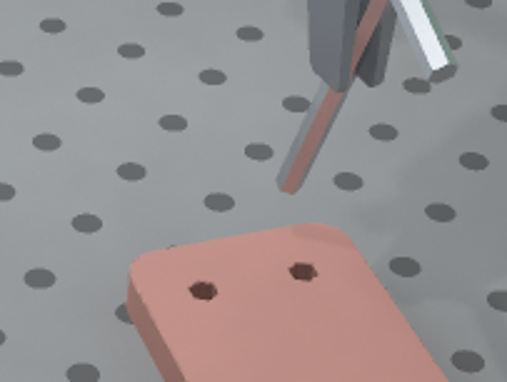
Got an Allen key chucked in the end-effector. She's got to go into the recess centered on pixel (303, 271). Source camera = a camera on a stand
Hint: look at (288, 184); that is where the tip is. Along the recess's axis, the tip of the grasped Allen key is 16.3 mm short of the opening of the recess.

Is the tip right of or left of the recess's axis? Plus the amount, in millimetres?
left, 7 mm

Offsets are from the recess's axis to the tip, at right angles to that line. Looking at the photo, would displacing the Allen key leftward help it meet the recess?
No

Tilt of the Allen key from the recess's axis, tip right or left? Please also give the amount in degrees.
left, 10°

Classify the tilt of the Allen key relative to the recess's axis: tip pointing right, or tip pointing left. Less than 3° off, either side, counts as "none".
left

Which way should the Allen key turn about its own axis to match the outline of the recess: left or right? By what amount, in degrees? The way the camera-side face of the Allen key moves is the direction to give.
Can't tell exactly from this view: probably between 6° left and 28° right. A closer look or another angle would help.

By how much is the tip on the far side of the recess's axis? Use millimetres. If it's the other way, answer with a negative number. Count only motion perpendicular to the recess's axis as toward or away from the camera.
13

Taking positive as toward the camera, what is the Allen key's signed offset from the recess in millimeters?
-13 mm

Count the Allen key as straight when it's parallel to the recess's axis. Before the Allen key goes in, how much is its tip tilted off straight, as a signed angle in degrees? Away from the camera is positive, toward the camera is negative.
+16°

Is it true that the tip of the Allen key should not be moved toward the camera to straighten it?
No
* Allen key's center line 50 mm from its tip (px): (347, 60)
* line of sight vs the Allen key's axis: 38°
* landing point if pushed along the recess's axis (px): (279, 235)
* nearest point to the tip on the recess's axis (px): (312, 220)
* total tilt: 19°
